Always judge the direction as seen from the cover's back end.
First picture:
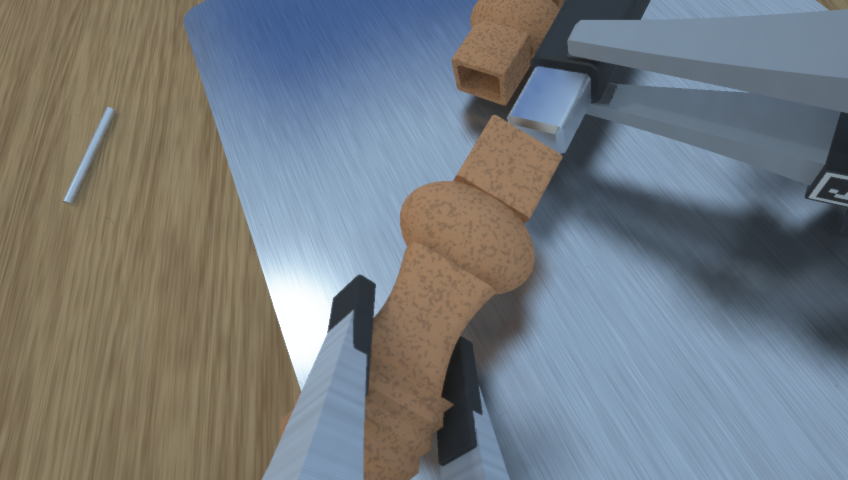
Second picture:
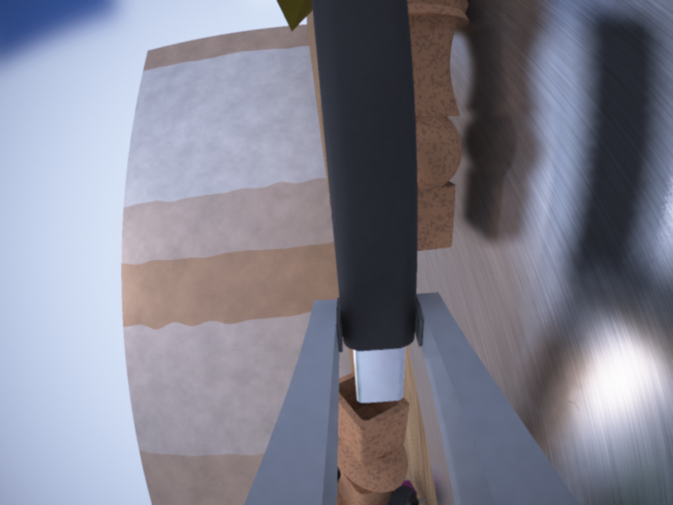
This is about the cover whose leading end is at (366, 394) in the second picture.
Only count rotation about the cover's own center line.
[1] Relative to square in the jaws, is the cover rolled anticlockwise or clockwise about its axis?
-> Anticlockwise

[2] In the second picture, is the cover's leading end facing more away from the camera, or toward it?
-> Toward

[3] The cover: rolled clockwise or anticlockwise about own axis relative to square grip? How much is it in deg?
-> 25 degrees anticlockwise
